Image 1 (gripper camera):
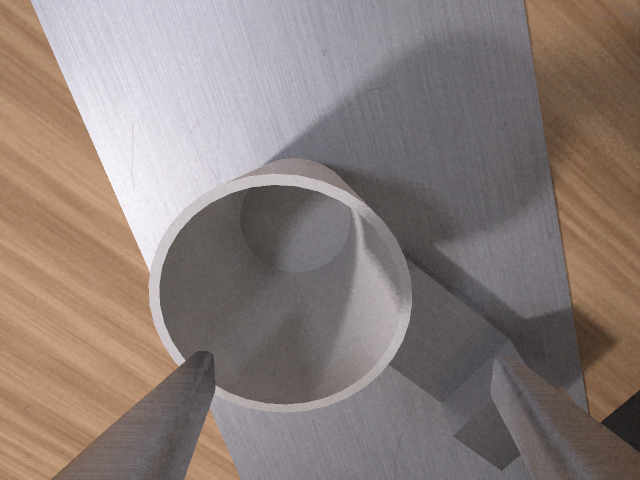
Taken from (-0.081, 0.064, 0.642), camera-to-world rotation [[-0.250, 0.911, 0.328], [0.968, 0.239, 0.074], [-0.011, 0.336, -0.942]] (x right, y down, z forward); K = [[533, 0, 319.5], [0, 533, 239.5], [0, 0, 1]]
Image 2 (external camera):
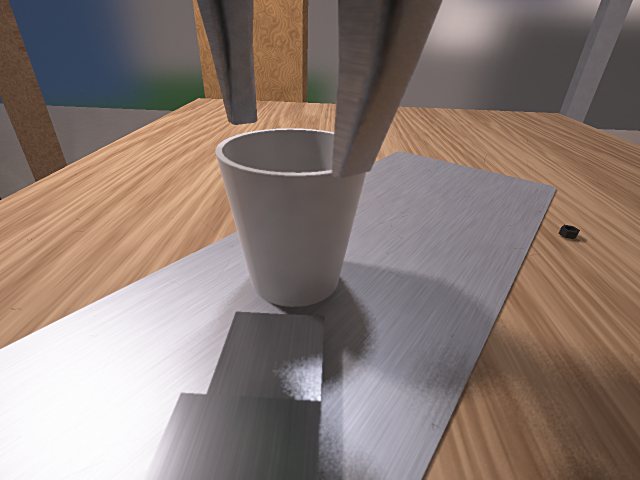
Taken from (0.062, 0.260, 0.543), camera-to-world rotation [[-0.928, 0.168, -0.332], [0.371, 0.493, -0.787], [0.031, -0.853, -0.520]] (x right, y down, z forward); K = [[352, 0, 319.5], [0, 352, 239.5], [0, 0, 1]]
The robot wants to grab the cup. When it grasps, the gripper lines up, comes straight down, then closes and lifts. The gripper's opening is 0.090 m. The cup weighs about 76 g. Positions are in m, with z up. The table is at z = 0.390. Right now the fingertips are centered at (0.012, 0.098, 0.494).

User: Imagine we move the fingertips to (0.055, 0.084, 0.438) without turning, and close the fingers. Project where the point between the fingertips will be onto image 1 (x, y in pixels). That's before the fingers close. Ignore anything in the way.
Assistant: (291, 373)

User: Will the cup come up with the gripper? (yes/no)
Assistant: no
